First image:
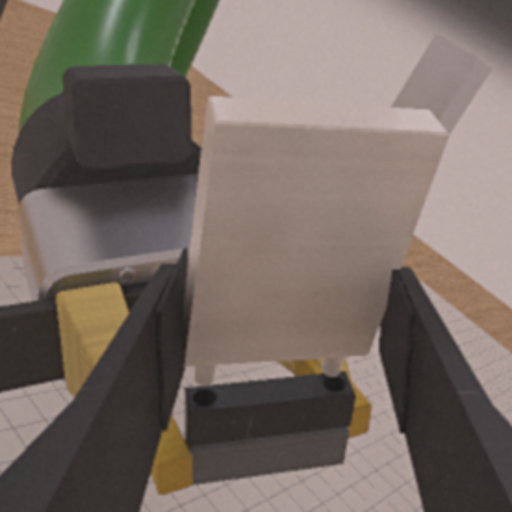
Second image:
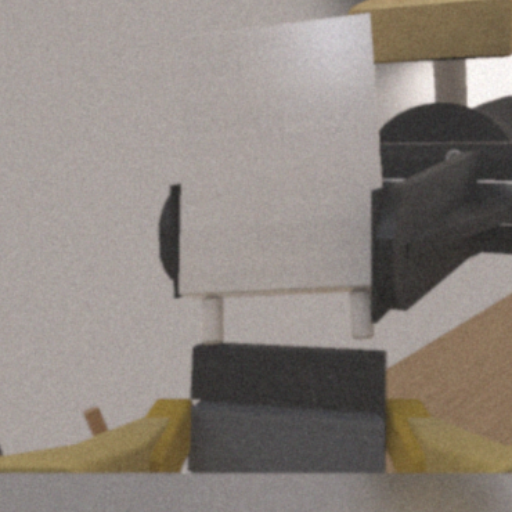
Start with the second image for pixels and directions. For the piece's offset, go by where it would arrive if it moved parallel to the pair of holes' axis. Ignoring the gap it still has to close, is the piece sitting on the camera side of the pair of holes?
Yes

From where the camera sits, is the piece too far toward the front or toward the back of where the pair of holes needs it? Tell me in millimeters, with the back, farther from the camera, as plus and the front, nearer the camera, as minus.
-3.0 mm

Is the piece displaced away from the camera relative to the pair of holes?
No

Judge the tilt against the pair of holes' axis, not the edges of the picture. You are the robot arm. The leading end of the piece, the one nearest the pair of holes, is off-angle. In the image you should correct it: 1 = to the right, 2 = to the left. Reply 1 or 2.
2

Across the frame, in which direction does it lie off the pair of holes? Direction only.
left

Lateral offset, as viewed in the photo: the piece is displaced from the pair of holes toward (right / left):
Left

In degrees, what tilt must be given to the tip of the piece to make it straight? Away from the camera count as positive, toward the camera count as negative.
+7°
